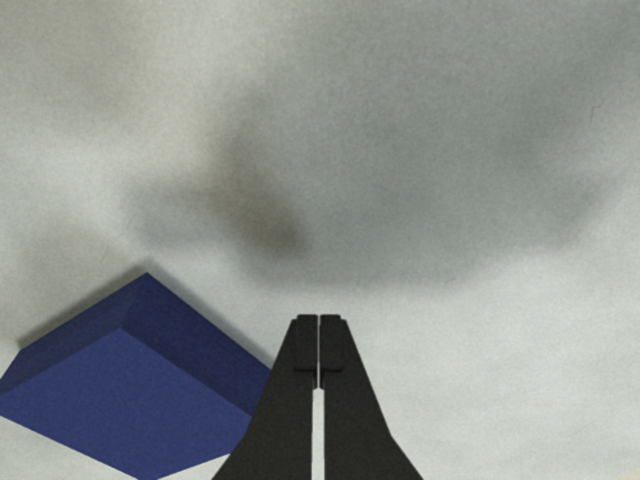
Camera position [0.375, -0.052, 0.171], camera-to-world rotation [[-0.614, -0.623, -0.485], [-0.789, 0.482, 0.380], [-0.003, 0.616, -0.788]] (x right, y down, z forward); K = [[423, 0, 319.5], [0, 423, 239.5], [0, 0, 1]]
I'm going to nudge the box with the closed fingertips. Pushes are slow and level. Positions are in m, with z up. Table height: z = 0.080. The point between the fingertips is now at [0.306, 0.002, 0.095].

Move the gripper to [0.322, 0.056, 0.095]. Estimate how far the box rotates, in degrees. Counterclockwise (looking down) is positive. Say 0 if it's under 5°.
20

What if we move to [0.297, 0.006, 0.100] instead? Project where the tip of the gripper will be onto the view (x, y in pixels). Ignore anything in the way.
[327, 360]

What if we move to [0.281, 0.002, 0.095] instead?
[371, 369]

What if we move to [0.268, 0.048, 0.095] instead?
[283, 434]
